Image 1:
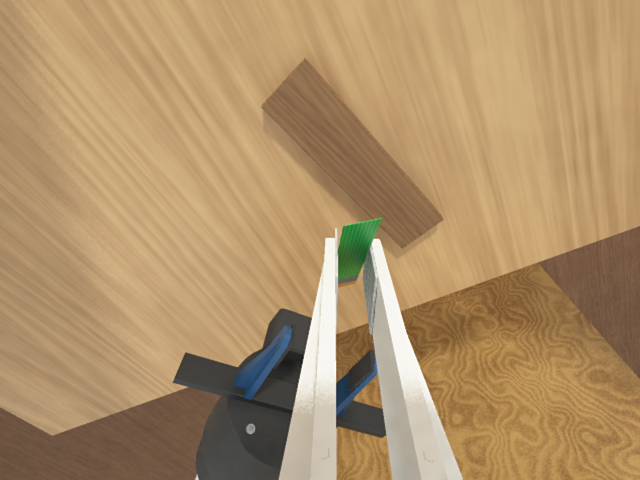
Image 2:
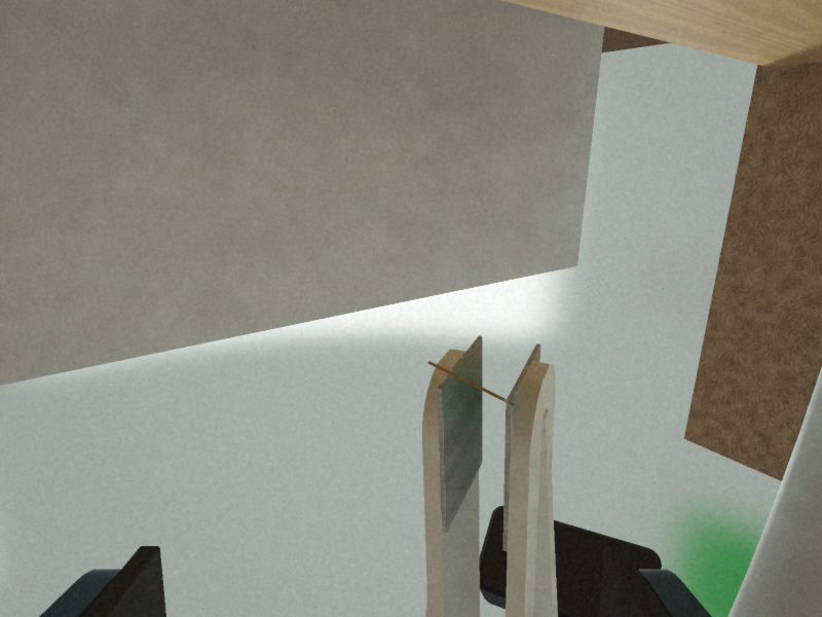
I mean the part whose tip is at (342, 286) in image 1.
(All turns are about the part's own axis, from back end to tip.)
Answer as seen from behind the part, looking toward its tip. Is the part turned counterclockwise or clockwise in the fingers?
counterclockwise
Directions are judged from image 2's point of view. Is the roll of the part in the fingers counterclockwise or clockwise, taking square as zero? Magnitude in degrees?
clockwise, 16°
